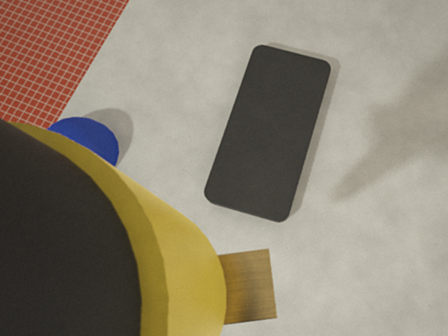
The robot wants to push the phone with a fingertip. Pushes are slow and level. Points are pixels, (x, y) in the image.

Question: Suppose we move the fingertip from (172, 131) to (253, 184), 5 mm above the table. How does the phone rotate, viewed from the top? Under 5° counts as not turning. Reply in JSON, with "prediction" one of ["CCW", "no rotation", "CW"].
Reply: {"prediction": "CCW"}
